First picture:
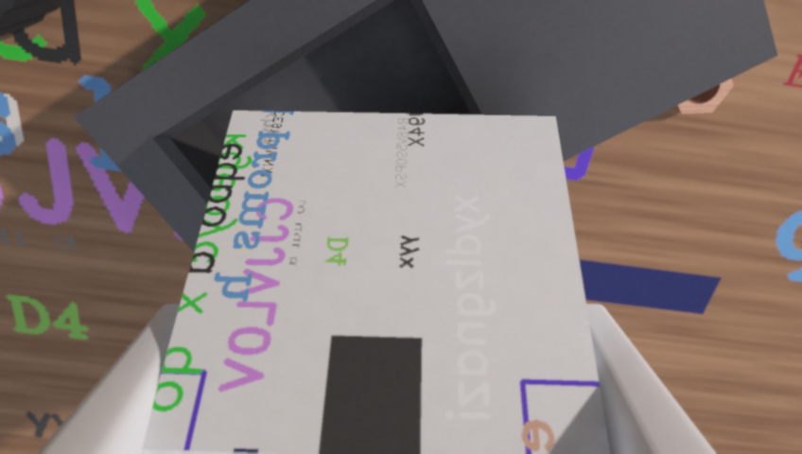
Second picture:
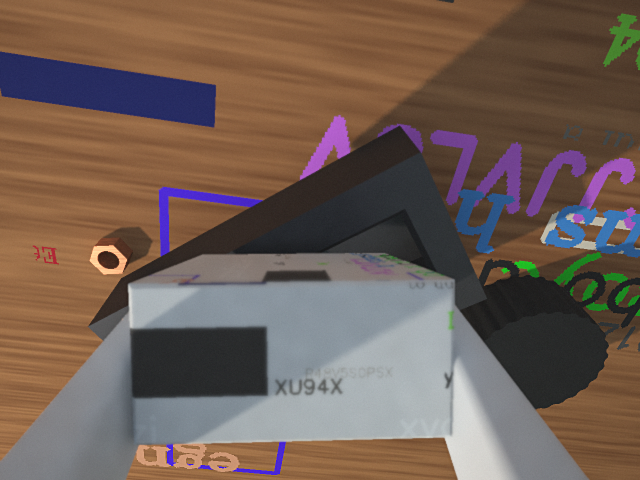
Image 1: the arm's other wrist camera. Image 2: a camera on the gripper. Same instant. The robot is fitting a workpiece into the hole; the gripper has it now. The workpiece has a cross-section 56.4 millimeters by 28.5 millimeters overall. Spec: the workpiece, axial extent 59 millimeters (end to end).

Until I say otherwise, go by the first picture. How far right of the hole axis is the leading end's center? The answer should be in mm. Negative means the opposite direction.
15.5
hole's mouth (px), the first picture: [321, 134]
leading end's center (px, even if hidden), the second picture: [294, 298]
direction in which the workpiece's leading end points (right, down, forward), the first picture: [0.03, -0.83, 0.56]
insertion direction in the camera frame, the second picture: [0.00, -0.49, 0.87]
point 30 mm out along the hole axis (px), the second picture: [348, 354]
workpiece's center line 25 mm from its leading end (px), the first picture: [389, 274]
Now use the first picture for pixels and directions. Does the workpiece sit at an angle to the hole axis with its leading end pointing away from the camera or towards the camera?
towards
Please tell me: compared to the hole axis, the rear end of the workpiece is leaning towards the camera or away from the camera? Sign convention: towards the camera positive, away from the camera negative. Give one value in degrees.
-26
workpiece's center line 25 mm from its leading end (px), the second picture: [294, 317]
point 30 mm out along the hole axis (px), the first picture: [299, 200]
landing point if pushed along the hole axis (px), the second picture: [294, 283]
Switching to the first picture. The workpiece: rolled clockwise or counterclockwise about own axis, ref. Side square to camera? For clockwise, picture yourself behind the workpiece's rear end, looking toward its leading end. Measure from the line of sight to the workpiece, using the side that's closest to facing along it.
counterclockwise
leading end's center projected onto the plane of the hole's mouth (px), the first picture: [395, 147]
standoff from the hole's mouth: 8.6 mm
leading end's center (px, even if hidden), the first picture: [394, 163]
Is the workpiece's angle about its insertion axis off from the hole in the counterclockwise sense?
No.
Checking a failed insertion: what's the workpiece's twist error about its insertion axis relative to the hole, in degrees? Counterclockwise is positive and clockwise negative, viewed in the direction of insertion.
-30°
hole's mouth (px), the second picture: [340, 289]
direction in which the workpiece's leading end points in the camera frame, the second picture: [-0.03, -0.06, 1.00]
